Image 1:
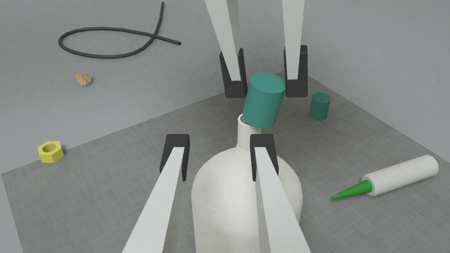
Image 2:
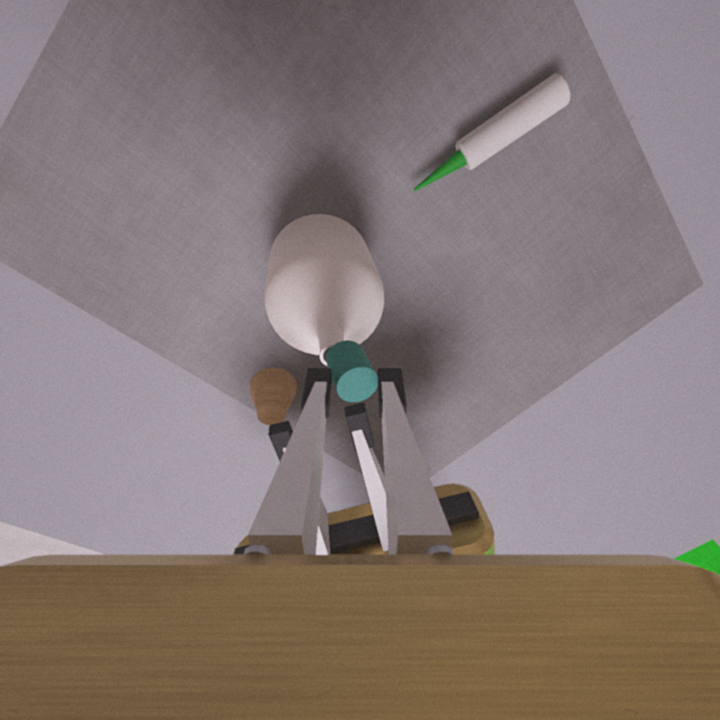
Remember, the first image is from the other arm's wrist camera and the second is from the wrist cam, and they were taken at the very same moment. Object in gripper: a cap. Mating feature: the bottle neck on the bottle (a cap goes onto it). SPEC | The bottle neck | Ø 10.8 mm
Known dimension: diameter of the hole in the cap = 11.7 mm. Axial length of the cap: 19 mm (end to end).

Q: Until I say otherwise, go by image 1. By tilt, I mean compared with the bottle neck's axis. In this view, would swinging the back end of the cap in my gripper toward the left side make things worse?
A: No

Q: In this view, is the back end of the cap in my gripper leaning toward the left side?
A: No

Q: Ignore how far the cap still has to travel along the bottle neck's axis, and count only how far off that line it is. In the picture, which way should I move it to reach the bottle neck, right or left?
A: left

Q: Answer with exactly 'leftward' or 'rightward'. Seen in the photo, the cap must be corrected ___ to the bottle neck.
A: leftward
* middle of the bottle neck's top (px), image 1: (249, 118)
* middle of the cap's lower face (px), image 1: (259, 117)
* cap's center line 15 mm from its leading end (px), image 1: (266, 90)
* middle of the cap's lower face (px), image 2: (344, 356)
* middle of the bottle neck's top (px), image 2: (333, 355)
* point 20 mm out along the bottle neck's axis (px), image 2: (338, 386)
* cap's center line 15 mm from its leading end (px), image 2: (354, 378)
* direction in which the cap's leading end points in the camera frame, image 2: [-0.28, -0.54, 0.79]
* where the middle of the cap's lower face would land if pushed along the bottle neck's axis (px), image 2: (344, 354)
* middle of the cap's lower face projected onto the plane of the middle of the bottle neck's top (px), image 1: (259, 119)
